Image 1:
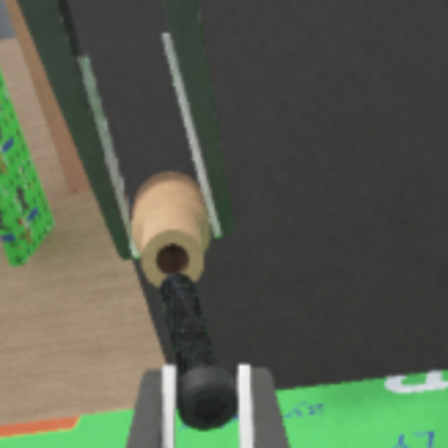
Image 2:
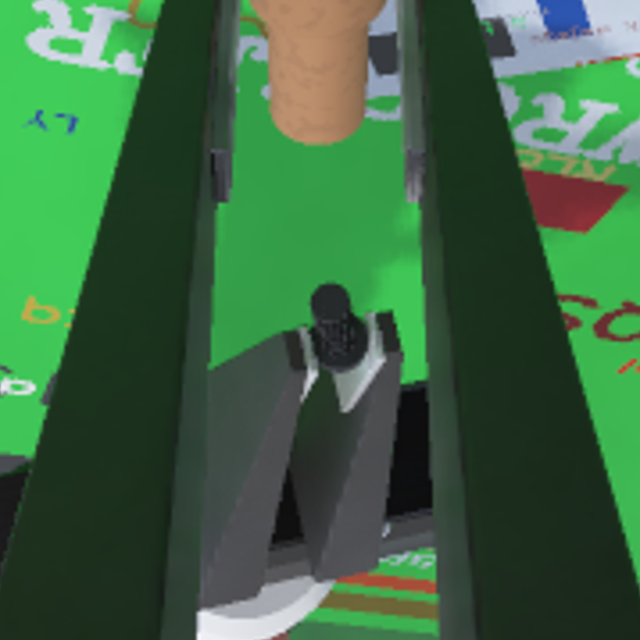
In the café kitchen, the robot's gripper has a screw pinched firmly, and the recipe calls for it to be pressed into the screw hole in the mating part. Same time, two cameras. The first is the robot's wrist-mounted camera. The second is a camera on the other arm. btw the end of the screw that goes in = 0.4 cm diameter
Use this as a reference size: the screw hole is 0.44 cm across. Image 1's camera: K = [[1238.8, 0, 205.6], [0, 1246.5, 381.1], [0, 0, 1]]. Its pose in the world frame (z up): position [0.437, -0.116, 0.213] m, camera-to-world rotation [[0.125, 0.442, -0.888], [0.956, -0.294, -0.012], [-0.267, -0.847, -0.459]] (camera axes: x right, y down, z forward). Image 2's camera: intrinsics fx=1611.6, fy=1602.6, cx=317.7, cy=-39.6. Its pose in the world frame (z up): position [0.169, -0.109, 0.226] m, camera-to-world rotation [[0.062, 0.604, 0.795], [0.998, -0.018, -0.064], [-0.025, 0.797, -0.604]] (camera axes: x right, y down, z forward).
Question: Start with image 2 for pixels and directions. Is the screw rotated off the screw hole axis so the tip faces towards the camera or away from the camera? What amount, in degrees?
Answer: 20° towards
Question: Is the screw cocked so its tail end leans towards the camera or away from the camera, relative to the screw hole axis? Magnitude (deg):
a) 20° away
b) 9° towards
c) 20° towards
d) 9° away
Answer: a
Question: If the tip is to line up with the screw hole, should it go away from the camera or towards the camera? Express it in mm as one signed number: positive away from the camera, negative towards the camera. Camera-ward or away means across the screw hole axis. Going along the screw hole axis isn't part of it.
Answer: 3.7
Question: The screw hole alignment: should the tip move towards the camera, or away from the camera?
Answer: Away
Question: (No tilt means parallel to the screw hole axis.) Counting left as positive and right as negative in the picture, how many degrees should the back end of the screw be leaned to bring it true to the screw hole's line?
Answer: 3°
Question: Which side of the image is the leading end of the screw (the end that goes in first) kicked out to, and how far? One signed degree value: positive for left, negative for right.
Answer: 3°
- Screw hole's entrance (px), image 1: (172, 260)
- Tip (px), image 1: (176, 286)
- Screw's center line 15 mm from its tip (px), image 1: (199, 371)
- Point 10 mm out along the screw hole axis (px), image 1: (173, 282)
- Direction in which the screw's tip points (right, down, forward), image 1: [-0.17, -0.63, 0.76]
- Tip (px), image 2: (330, 302)
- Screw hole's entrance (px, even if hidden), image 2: (318, 106)
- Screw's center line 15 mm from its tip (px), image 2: (337, 333)
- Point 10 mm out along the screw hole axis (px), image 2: (318, 175)
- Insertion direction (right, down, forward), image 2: [0.00, -0.69, -0.72]
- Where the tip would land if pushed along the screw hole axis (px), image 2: (331, 141)
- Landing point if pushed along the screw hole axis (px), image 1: (173, 230)
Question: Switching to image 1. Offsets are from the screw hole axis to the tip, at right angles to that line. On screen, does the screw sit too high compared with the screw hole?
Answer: Yes
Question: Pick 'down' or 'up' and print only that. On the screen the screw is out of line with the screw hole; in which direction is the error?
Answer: up
